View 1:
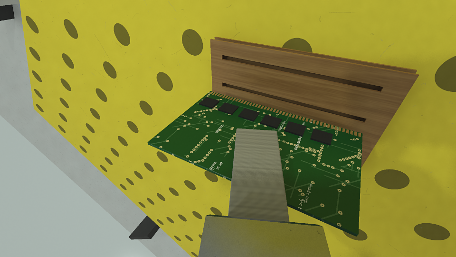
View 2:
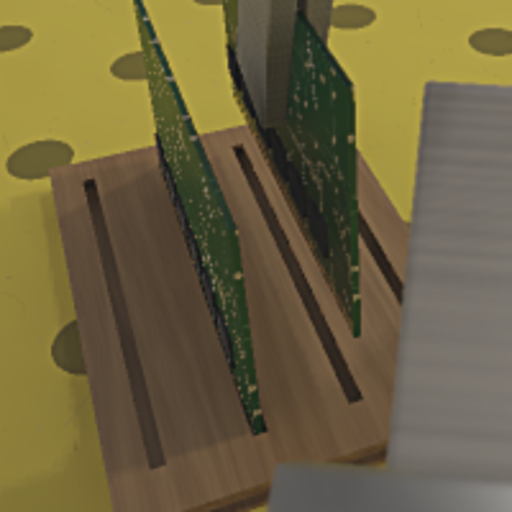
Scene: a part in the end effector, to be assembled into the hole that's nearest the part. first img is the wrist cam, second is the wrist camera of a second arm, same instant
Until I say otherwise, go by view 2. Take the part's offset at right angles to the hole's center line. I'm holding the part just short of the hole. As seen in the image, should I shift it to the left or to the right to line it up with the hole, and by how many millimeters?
To the left, 1 mm
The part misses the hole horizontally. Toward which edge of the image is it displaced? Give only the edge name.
right
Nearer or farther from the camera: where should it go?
nearer
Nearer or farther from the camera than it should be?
farther
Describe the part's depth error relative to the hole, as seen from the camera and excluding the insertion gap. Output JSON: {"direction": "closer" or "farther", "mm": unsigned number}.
{"direction": "farther", "mm": 2}
